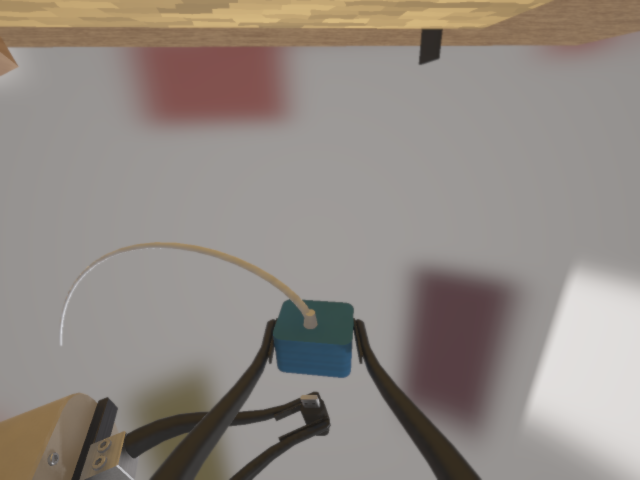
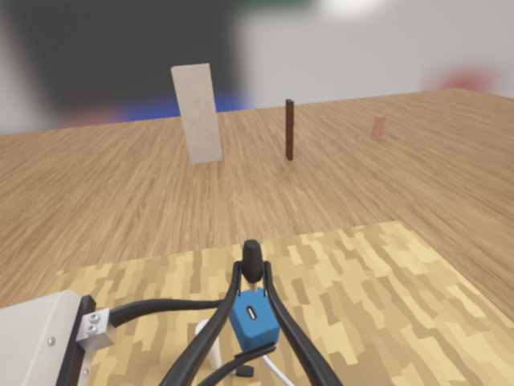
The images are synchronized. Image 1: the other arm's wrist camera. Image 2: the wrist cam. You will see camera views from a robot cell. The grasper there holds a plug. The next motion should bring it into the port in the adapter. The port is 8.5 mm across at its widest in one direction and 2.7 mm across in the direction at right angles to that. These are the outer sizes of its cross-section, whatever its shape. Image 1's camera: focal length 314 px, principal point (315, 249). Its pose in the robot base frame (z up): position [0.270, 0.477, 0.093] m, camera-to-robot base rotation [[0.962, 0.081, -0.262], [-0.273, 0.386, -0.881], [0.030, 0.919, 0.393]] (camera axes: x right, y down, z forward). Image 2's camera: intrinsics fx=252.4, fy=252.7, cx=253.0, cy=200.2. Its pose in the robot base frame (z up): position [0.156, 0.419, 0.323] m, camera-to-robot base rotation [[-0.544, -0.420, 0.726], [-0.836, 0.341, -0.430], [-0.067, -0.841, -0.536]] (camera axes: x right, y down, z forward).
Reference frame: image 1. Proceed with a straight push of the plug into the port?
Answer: No. Swing the plug's rear end 11 deg to the left, pivoting on its tip. Shift the plug 2.2 mm to the right and 1.7 mm away from the viewer. Then guide it straight in.

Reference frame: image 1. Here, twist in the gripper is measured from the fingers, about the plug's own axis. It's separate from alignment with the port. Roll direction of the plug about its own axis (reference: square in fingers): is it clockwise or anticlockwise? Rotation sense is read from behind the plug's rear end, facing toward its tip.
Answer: anticlockwise
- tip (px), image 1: (308, 397)
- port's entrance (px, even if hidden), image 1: (311, 357)
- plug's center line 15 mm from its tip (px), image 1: (315, 415)
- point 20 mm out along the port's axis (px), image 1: (313, 387)
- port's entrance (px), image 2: (251, 312)
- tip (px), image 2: (252, 287)
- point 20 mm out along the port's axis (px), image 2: (253, 289)
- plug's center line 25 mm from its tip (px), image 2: (252, 246)
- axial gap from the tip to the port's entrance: 24.3 mm
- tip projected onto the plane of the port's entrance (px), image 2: (249, 316)
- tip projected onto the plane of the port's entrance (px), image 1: (306, 360)

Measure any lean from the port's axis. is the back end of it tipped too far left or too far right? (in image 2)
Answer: left

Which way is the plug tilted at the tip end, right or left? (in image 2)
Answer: Right

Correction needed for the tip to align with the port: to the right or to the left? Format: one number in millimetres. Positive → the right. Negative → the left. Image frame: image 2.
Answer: 0.9

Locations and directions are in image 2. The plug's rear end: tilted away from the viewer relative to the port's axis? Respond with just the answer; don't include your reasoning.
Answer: yes

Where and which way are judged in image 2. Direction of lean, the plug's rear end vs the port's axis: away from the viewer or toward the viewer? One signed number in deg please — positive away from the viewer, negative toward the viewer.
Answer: 11
